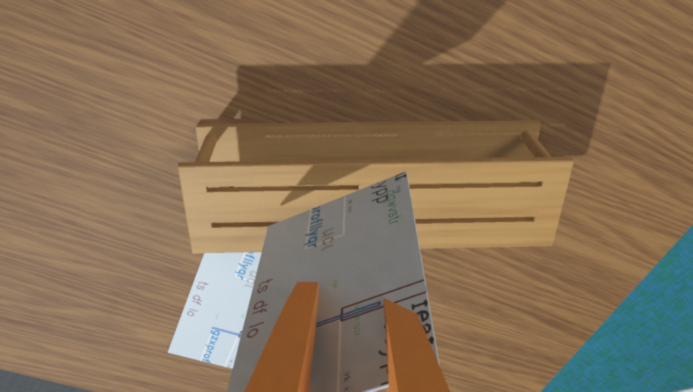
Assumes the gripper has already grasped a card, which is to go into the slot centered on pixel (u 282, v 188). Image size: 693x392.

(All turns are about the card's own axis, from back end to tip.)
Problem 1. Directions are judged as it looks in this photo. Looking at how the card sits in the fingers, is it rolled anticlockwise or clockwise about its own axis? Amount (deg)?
Anticlockwise, 26°
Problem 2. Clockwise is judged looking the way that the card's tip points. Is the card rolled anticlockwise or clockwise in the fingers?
Anticlockwise
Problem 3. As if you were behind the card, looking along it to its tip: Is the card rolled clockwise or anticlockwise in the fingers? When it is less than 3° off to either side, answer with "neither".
Anticlockwise
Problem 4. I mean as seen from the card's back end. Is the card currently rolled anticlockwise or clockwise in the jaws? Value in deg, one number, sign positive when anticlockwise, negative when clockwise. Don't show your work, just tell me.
26
